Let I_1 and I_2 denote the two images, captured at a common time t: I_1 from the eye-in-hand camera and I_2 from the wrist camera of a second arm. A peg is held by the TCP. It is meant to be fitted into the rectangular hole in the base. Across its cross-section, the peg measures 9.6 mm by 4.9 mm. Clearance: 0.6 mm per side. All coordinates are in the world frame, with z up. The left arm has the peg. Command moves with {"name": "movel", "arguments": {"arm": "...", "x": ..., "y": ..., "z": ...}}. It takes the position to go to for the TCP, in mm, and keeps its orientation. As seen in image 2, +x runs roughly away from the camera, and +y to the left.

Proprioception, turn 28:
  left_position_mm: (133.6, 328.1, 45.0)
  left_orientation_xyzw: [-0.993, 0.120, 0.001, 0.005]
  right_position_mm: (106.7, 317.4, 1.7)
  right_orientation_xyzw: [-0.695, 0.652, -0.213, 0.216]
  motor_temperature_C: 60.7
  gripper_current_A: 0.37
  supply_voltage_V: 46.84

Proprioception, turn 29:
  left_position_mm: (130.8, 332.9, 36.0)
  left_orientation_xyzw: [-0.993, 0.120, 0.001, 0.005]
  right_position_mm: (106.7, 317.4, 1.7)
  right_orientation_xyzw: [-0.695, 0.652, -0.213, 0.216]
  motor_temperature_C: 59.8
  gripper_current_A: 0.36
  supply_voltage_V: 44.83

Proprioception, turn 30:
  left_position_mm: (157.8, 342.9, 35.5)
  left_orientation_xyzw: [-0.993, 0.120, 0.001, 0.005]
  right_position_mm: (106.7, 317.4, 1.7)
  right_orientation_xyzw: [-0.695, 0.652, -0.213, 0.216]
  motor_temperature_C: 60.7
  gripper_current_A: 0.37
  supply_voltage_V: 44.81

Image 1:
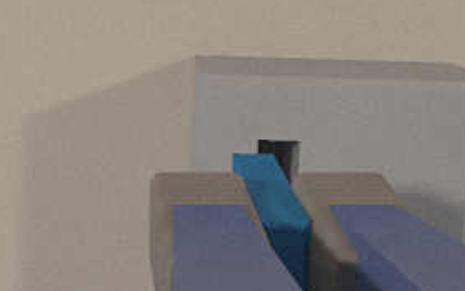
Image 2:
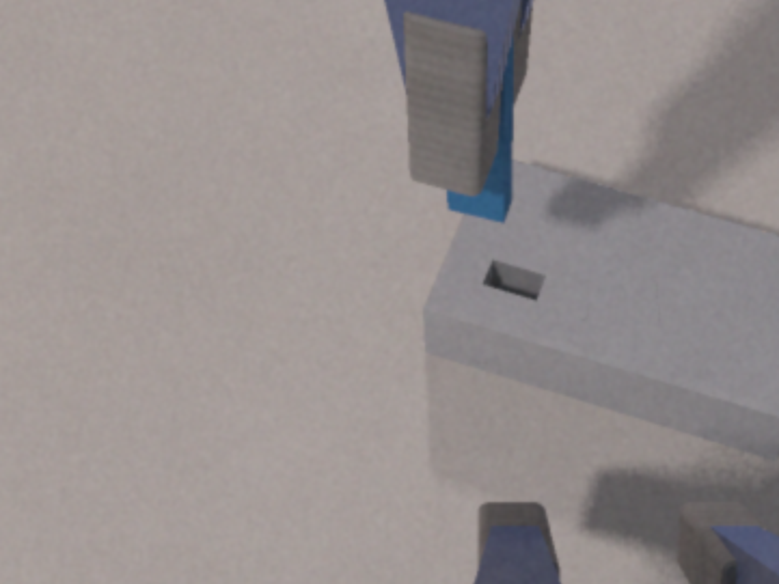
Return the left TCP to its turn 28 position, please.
{"name": "movel", "arguments": {"arm": "left", "x": 133.6, "y": 328.1, "z": 45.0}}
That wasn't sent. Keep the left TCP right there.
{"name": "movel", "arguments": {"arm": "left", "x": 157.8, "y": 342.9, "z": 35.5}}
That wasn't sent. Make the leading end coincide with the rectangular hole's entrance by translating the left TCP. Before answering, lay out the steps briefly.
Now at (157.8, 342.9, 35.5)
Move by (5.2, -6.7, -29.6)
x: 157.8 + 5.2 = 163.0
y: 342.9 - 6.7 = 336.2
z: 35.5 - 29.6 = 5.9
Answer: {"name": "movel", "arguments": {"arm": "left", "x": 163.0, "y": 336.2, "z": 5.9}}
